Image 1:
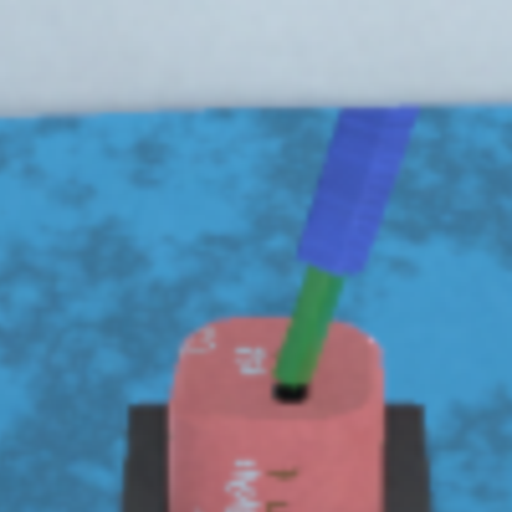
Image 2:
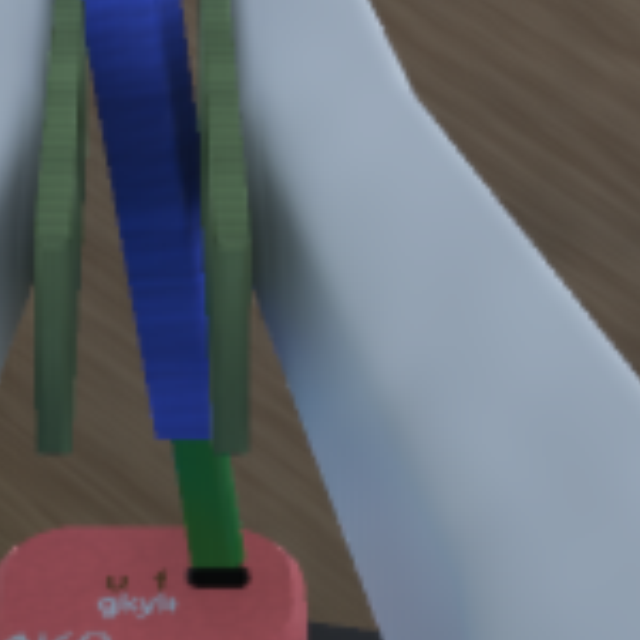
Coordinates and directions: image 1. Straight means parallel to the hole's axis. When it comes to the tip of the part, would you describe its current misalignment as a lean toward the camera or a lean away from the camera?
Toward
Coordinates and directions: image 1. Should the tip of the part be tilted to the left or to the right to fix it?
The tip should be tilted to the right.
